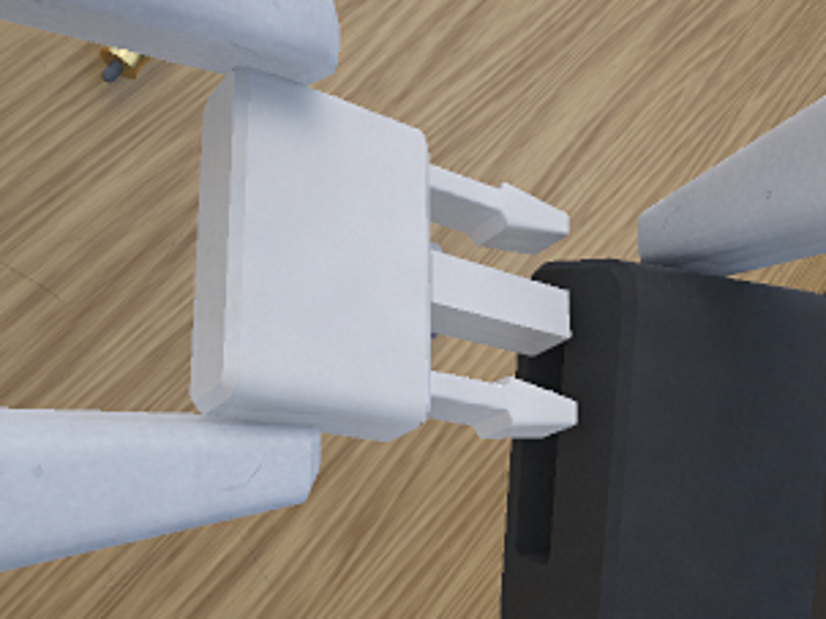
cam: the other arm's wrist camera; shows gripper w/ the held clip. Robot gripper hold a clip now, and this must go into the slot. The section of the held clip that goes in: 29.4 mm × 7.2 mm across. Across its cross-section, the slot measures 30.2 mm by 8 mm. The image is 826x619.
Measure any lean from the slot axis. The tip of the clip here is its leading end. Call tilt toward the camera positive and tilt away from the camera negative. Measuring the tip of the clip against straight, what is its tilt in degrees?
-2°

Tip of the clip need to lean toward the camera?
Yes

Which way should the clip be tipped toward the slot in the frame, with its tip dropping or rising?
rising

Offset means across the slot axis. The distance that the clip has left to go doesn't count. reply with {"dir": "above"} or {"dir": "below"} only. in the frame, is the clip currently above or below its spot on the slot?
{"dir": "above"}

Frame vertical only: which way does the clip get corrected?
Toward the bottom

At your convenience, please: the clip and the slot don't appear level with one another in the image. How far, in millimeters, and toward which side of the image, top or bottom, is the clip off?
Toward the top, 14.3 mm

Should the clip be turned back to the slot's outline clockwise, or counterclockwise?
clockwise

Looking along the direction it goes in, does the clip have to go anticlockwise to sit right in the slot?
No

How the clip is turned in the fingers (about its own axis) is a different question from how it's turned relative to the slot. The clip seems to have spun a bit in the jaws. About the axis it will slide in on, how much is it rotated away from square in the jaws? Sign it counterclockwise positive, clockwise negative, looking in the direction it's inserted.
20°

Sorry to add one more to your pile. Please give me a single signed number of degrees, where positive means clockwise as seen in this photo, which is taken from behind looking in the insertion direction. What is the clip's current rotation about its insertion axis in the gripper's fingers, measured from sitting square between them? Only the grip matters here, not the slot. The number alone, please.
-20

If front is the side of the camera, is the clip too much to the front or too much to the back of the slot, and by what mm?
Too much to the front, 4.4 mm.

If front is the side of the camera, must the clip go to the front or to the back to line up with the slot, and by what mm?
To the back, 4.4 mm.
